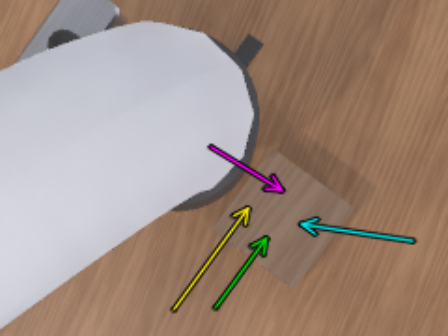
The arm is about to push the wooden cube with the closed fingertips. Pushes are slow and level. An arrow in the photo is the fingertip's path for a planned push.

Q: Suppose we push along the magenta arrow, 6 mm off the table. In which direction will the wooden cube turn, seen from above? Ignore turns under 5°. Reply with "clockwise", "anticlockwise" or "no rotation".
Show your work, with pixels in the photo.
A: The push goes from [210, 146] to [281, 190].
In the photo, it goes mostly right.
The center of mass is at [281, 219].
The push's line passes above the center of mass.
Pushing right, above the center of mass, turns it clockwise.
Answer: clockwise
